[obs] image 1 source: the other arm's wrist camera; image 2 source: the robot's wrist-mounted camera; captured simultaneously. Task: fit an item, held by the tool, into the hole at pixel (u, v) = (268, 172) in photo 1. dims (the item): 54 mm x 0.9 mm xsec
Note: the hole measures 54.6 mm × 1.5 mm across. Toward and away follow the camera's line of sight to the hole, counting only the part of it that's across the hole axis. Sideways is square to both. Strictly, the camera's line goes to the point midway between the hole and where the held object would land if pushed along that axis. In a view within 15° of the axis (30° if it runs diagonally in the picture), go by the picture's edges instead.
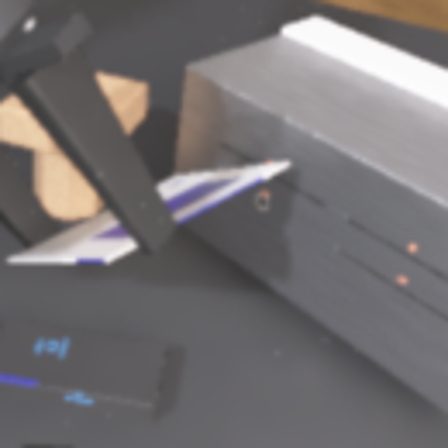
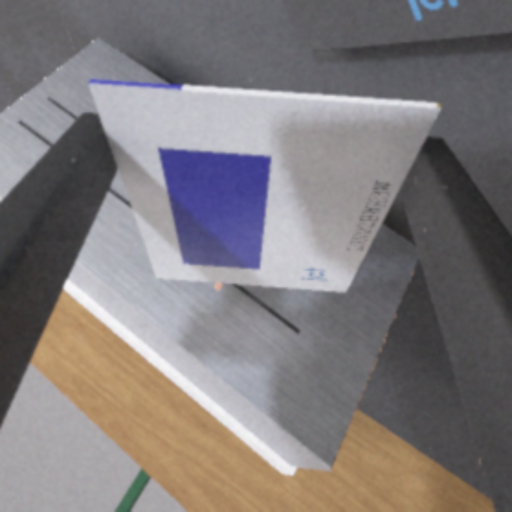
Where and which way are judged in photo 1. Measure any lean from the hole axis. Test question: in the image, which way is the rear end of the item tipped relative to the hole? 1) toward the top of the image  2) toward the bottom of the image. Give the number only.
2
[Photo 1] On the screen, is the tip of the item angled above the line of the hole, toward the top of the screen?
Yes
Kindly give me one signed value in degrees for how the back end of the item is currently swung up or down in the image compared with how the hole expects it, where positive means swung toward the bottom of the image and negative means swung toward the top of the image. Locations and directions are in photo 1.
+4°
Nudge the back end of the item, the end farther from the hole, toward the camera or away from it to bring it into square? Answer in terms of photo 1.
Away from it
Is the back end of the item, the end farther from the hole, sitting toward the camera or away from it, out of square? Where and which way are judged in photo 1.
Toward the camera
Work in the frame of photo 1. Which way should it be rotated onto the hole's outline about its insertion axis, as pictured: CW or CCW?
CW
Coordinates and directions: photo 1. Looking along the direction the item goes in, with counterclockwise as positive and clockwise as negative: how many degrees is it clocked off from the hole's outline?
29°
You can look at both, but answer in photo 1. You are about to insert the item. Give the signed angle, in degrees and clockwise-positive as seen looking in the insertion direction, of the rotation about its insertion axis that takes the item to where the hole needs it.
+29°
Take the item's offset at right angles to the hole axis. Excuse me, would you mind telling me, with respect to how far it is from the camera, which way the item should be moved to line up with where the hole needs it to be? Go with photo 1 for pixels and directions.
Nearer the camera
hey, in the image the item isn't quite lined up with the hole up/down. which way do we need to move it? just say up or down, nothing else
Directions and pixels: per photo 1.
down
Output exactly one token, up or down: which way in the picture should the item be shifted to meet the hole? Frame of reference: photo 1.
down
